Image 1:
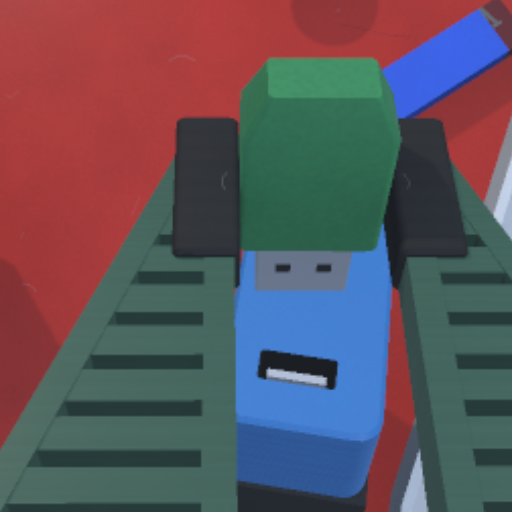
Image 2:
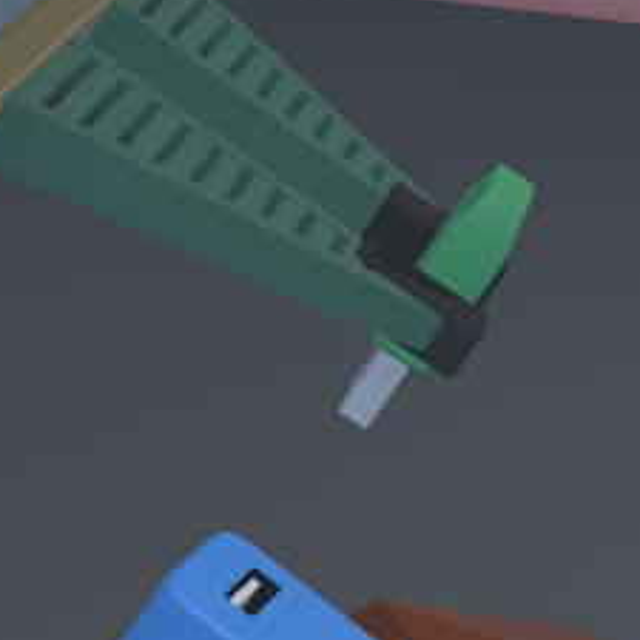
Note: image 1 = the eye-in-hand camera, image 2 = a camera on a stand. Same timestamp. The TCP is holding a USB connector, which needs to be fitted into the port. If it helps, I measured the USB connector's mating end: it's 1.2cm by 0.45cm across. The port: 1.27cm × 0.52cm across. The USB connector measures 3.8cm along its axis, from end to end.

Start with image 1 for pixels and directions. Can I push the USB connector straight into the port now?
No. Turn the USB connector 10° clockwise, as seen from its back end. Move the USB connector 1.5 mm to the right and 3.1 mm away from the viewer. Then guide it straight in.

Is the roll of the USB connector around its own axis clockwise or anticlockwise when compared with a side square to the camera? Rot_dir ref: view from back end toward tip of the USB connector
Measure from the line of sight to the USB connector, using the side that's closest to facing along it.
Anticlockwise
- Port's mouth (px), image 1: (297, 369)
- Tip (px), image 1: (299, 277)
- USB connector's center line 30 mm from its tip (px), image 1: (317, 130)
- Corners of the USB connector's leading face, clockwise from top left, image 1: (254, 262), (342, 263), (345, 291), (255, 291)
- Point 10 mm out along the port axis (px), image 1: (301, 338)
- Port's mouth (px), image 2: (253, 591)
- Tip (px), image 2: (359, 405)
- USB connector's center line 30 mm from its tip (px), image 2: (478, 236)
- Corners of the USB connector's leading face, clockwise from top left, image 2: (352, 380), (379, 398), (365, 430), (337, 412)
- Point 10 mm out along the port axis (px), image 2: (290, 539)
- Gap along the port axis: 31.8 mm
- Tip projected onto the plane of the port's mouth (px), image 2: (239, 574)
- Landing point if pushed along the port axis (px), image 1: (285, 385)

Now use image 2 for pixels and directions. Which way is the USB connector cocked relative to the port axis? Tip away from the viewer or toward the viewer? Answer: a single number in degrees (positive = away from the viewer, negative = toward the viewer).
0
